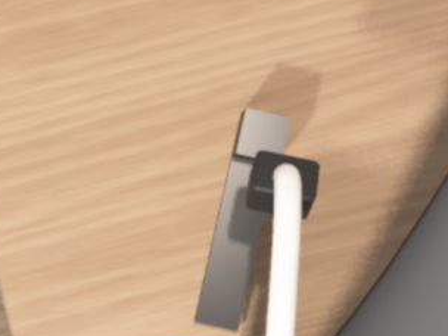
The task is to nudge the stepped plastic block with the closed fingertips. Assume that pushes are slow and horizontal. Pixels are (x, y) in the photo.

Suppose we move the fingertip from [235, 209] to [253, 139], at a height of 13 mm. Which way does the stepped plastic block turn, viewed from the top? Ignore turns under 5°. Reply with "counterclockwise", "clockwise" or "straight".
straight
